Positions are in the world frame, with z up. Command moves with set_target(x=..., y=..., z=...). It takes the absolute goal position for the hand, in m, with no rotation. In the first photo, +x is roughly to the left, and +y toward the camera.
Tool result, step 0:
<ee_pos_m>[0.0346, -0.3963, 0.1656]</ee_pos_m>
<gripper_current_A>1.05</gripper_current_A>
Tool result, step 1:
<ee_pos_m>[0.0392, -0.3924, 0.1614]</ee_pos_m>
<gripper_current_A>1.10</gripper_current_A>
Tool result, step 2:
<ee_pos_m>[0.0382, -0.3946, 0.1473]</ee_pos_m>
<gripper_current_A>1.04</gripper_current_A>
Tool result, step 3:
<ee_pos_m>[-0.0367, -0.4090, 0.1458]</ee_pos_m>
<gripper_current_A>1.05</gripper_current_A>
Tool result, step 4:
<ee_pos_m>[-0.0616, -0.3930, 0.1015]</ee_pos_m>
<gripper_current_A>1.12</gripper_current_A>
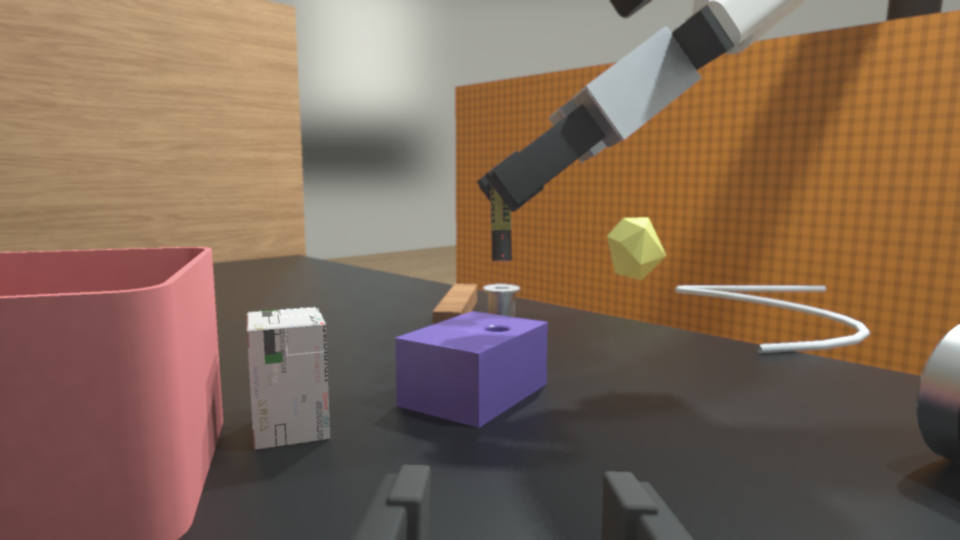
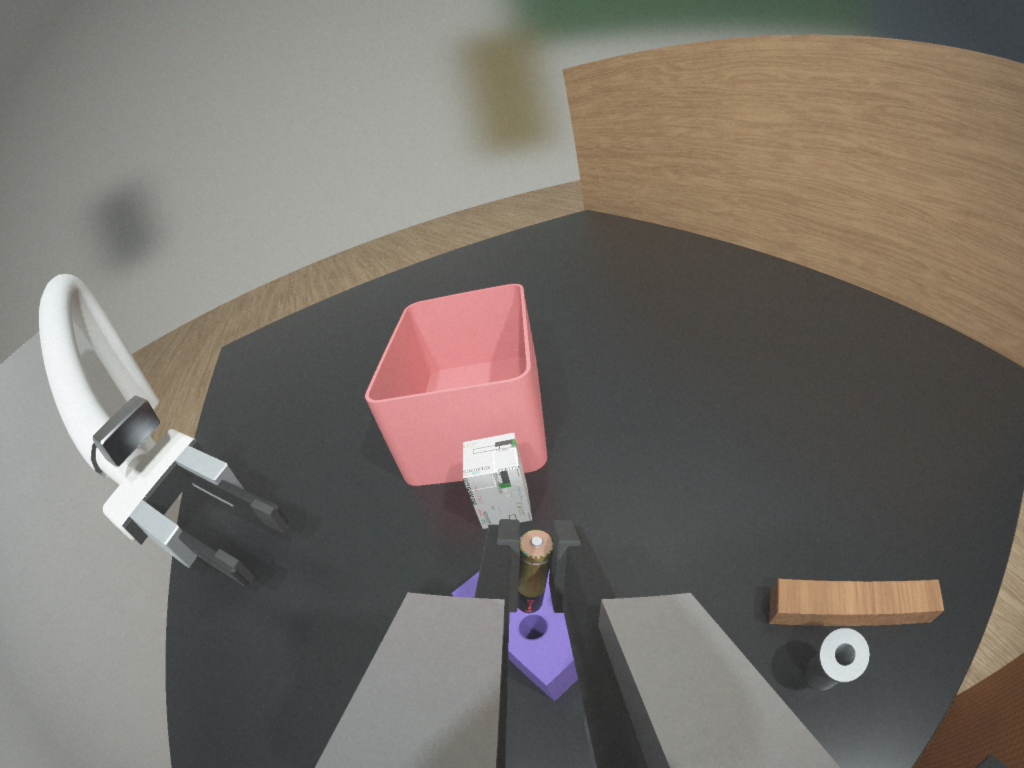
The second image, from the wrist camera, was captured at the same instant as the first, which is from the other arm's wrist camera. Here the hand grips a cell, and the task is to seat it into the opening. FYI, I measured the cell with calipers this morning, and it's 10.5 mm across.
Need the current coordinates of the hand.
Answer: [-0.0616, -0.3930, 0.1015]

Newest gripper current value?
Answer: 1.12 A

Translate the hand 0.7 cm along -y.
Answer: set_target(x=-0.0616, y=-0.4000, z=0.1015)
